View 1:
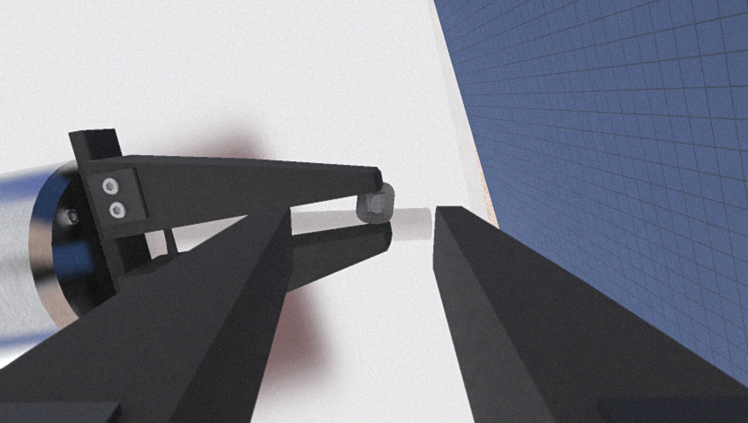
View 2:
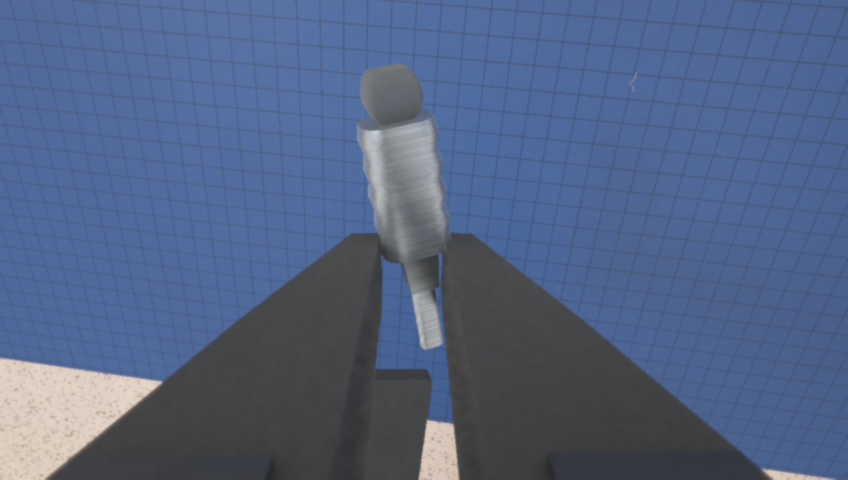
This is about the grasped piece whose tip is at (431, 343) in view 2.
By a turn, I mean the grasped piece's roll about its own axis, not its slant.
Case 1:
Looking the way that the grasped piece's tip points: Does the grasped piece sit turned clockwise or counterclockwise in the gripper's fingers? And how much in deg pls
counterclockwise, 17°
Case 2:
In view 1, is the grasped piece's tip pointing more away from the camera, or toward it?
toward
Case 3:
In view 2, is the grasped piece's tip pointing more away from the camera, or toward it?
away
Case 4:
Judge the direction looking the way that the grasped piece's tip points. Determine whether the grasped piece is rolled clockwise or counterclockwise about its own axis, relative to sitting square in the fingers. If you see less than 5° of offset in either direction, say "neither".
counterclockwise
